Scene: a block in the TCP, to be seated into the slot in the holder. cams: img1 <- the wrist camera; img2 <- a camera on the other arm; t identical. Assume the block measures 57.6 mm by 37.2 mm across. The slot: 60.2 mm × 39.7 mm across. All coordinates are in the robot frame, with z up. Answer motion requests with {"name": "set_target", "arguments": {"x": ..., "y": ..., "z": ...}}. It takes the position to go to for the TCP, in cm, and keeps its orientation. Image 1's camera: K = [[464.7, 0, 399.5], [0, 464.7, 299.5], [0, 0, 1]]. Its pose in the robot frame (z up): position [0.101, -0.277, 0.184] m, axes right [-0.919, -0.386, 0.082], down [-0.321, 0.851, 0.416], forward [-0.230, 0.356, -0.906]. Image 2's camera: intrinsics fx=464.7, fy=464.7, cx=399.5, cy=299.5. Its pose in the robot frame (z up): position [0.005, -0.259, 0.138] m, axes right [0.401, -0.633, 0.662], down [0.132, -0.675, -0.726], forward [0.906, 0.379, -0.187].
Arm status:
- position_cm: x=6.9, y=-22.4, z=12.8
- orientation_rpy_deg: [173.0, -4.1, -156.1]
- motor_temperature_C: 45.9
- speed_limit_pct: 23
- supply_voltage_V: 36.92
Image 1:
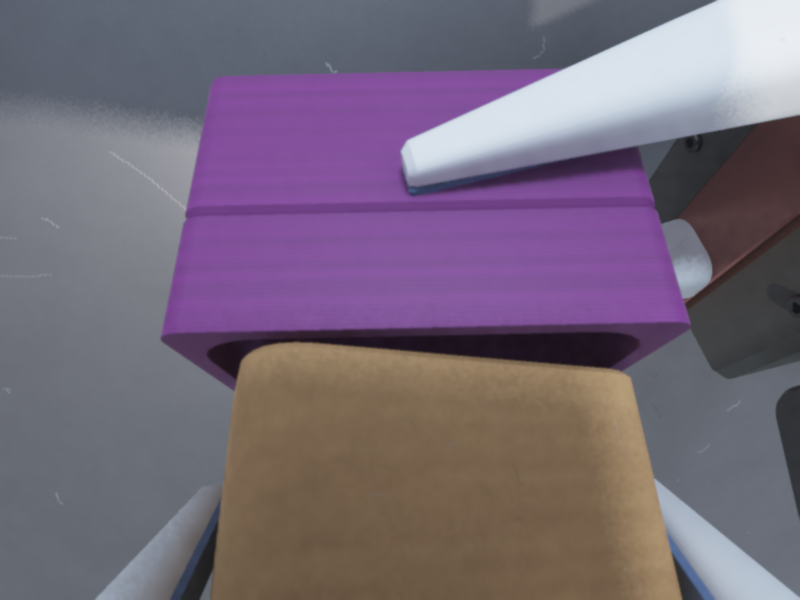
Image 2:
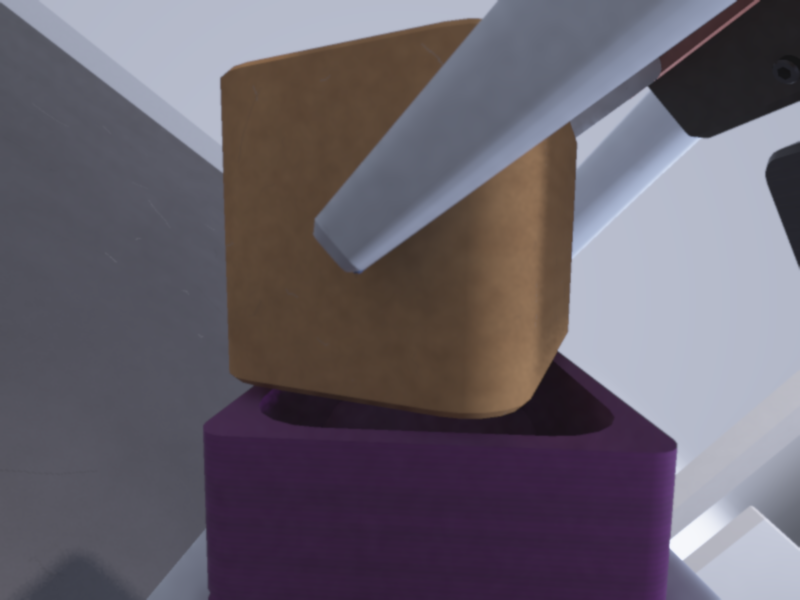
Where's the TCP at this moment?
x=6.9, y=-22.4, z=12.8
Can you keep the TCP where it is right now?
{"name": "set_target", "arguments": {"x": 6.9, "y": -22.4, "z": 12.8}}
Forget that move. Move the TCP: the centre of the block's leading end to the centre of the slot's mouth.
{"name": "set_target", "arguments": {"x": 7.0, "y": -22.5, "z": 12.6}}
